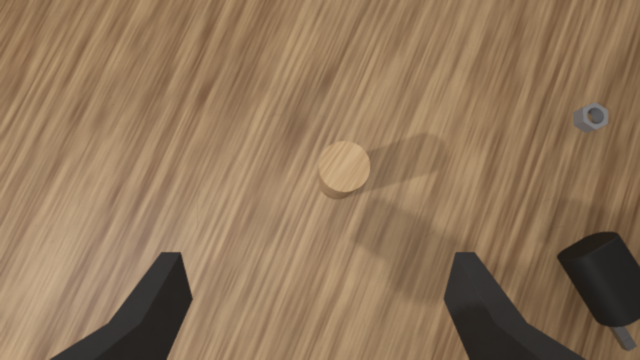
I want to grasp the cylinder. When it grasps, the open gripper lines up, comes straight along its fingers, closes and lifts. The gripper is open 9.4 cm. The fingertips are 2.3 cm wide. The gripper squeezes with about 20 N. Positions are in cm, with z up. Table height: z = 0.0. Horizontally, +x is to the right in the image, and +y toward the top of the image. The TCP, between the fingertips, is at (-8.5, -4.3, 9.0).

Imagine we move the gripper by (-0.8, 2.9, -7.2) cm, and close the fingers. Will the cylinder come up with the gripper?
No.

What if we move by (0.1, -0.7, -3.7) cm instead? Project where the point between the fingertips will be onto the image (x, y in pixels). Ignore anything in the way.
(320, 278)
